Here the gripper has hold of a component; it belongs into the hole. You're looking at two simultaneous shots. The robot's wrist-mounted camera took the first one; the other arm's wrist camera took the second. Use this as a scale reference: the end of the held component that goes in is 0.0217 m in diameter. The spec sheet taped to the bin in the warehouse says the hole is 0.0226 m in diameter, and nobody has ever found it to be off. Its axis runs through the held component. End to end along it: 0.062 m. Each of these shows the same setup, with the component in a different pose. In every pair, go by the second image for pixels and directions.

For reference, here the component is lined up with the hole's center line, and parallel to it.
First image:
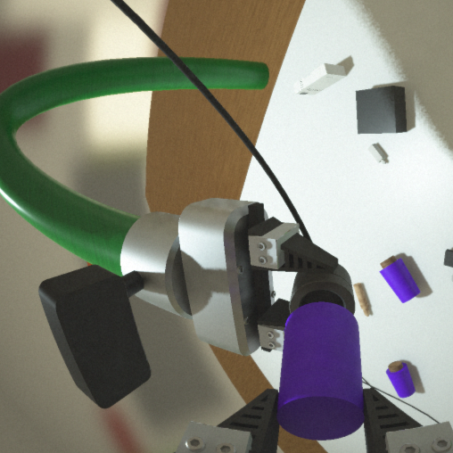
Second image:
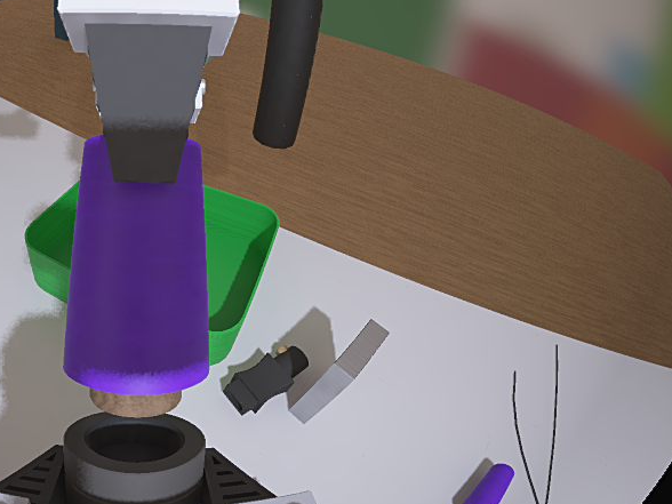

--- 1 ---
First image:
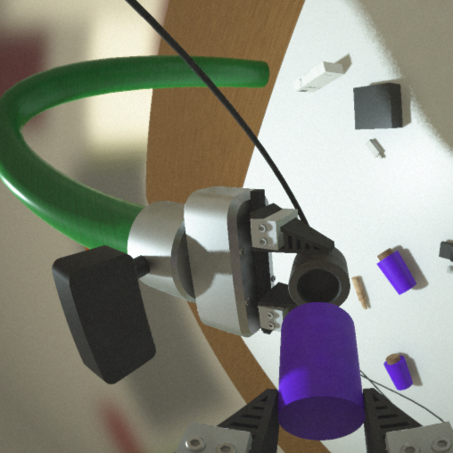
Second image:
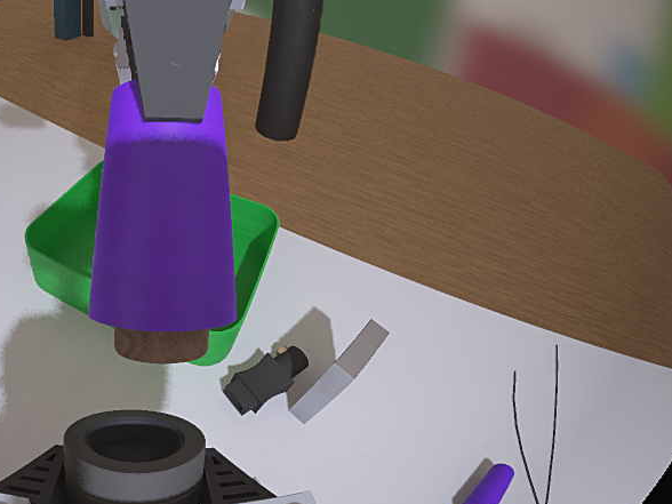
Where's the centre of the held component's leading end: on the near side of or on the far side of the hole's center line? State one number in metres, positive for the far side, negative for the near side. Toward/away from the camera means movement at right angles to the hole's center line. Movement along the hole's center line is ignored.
-0.0003
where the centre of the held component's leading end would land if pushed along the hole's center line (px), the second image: [158, 438]
